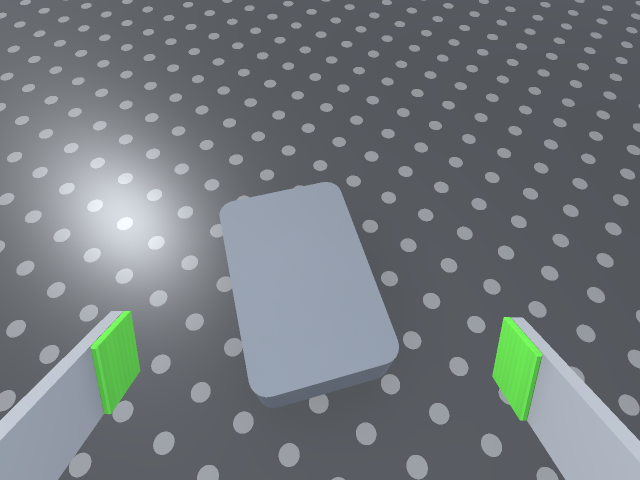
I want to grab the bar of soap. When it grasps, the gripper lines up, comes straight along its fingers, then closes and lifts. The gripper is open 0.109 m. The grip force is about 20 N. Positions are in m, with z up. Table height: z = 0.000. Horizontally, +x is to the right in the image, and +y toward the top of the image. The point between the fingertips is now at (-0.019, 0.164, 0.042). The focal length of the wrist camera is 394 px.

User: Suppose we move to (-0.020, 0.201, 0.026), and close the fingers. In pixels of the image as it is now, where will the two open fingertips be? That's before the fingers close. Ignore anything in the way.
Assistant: (172, 258) and (456, 263)

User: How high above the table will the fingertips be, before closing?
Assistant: 0.026 m

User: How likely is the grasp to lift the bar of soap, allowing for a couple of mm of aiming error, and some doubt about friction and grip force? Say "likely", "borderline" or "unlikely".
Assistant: borderline
